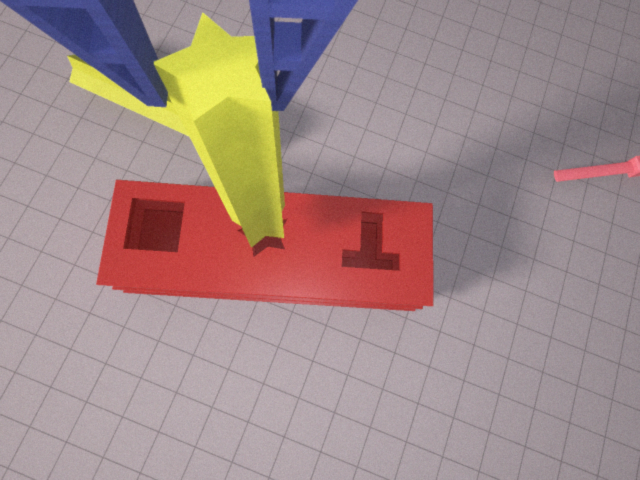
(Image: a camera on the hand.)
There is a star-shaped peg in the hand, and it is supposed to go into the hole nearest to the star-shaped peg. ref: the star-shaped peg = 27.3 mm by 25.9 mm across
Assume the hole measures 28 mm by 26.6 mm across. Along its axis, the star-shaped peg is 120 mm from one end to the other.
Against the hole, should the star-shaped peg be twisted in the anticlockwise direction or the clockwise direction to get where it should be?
clockwise
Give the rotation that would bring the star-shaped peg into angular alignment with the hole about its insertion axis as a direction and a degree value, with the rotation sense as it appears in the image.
clockwise 3 deg
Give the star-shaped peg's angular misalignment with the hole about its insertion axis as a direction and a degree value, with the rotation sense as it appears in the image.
anticlockwise 3 deg
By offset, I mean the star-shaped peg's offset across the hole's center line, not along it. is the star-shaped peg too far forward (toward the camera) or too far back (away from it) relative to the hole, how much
too far back, 1.3 mm
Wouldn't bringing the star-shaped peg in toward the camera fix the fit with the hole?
Yes
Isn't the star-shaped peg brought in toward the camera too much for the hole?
No
